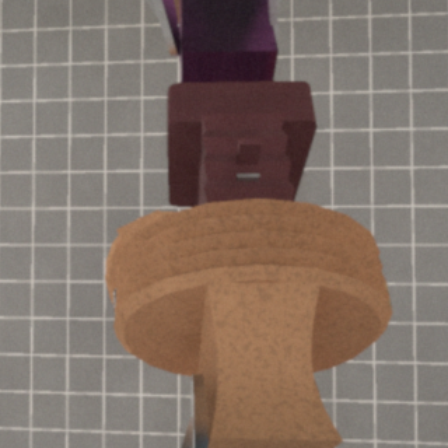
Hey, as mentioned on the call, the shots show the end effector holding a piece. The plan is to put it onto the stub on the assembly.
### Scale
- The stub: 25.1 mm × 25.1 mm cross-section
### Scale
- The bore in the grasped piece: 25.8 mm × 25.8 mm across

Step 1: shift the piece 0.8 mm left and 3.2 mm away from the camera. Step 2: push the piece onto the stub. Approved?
Not yet. Swing the piece's back end 8 degrees toward the camera, pivoting on its leading end. Then make that move, and push it straight on.
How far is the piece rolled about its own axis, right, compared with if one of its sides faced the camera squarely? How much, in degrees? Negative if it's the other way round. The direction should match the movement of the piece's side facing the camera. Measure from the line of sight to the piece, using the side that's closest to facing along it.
7
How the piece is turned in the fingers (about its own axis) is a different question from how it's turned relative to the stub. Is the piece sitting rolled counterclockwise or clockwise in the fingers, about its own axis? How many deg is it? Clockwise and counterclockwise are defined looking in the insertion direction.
0 degrees
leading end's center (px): (233, 129)
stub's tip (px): (226, 91)
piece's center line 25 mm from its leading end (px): (238, 212)
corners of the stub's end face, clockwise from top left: (182, 52), (278, 50), (265, 126), (180, 127)
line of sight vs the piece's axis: 48 degrees
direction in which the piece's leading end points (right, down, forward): [0.04, -0.85, 0.52]
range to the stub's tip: 16.4 cm
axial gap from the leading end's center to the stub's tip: 20.6 mm
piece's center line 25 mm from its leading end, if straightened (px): (240, 202)
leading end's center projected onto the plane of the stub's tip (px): (228, 81)
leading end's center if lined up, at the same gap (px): (231, 139)
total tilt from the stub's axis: 8 degrees
